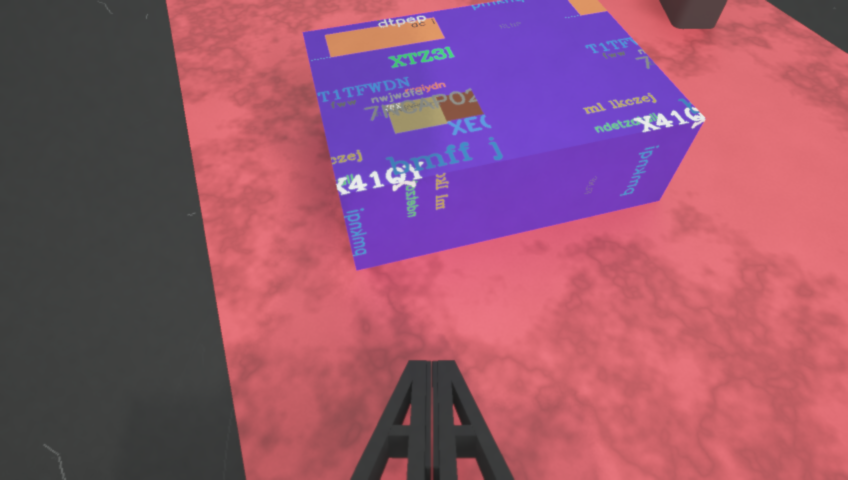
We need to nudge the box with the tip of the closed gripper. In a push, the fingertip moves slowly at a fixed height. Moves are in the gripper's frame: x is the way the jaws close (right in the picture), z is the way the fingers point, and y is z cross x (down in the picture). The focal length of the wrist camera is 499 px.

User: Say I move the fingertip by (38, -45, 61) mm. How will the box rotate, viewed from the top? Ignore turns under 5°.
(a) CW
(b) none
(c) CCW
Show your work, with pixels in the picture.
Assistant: The push goes from (431, 368) to (536, 165).
In the picture, it goes mostly up.
The center of mass is at (481, 116). Projected to the push's height, it's at (479, 132).
The push's line passes right of the center of mass.
Pushing up, right of the center of mass, turns it counterclockwise.
Answer: c

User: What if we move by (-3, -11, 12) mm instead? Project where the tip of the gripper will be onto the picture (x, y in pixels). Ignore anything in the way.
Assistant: (422, 312)

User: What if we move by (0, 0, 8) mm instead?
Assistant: (431, 353)
